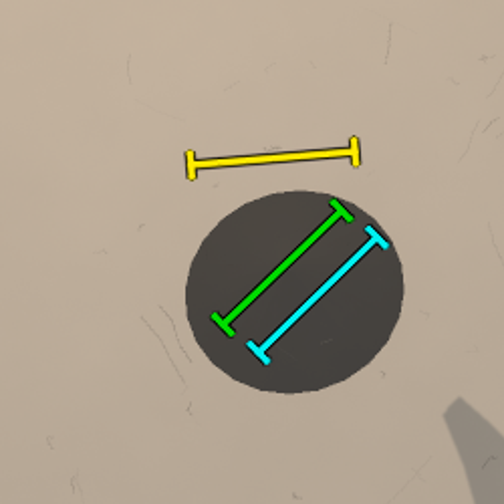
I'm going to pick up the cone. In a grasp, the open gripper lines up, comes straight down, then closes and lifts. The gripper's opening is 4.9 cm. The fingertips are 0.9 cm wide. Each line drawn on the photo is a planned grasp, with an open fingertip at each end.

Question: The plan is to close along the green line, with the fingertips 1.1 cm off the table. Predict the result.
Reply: It slips out of the fingers as they lift.
